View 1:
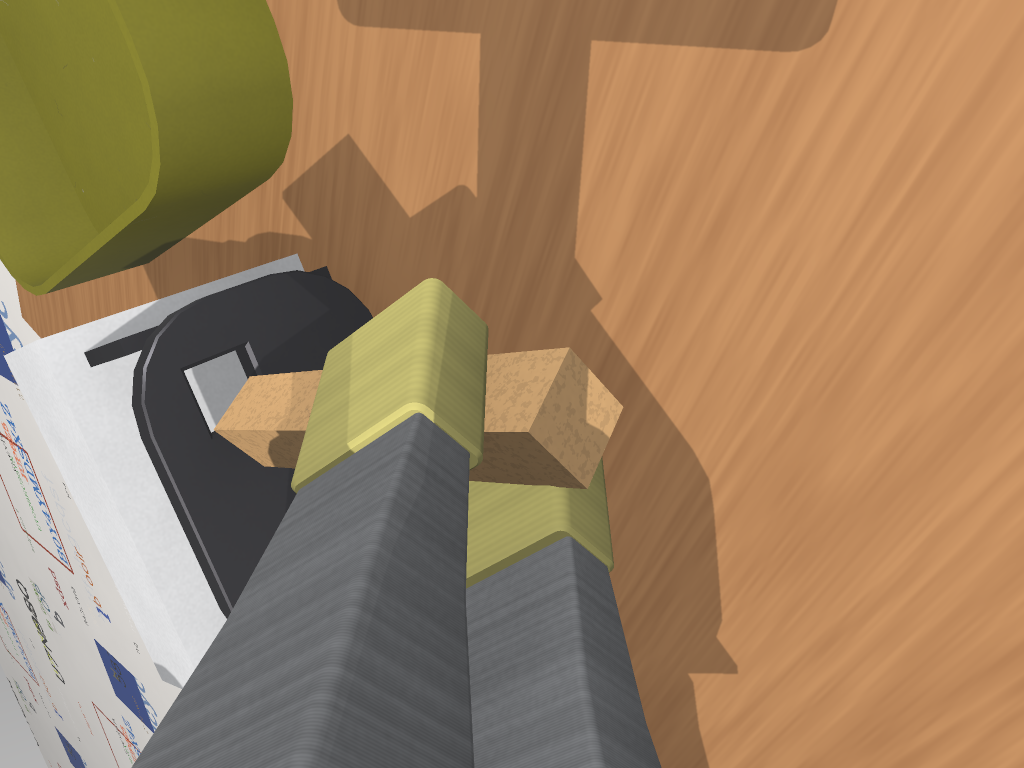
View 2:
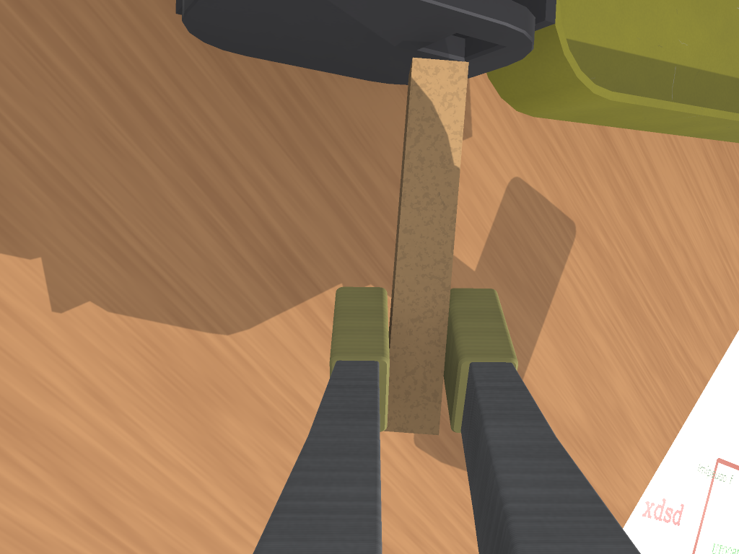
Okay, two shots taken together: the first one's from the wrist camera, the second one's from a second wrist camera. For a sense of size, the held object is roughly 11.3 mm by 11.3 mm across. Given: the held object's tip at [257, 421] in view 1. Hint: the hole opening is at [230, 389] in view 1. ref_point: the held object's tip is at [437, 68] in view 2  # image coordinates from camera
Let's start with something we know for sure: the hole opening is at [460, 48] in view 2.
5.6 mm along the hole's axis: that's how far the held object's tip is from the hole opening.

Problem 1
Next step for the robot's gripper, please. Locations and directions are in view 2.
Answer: Tilt the held object's back end 2 deg right and 2 deg away from the camera, pivoting on its tip. Turn it 31 deg clockwise, as seen from its back end. Shift the held object 4.8 mm right and 4.2 mm away from the camera. Then push it straight in.
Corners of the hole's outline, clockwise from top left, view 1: [185, 370], [246, 346], [272, 407], [214, 435]
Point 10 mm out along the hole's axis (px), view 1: [256, 384]
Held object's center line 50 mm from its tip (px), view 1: [434, 420]
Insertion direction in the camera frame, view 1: [-0.68, 0.08, 0.73]
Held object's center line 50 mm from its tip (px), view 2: [418, 305]
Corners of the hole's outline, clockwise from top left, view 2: [421, 50], [457, 34], [502, 46], [464, 60]
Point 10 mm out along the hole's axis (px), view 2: [458, 95]
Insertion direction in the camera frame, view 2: [0.04, -1.00, -0.06]
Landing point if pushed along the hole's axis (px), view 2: [438, 41]
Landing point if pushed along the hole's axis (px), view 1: [242, 423]
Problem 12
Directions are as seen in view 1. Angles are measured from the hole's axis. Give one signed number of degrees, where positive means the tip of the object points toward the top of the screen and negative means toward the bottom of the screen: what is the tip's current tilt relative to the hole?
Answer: 3
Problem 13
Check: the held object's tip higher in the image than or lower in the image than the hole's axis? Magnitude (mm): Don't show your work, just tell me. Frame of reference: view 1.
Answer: Lower, 6.3 mm
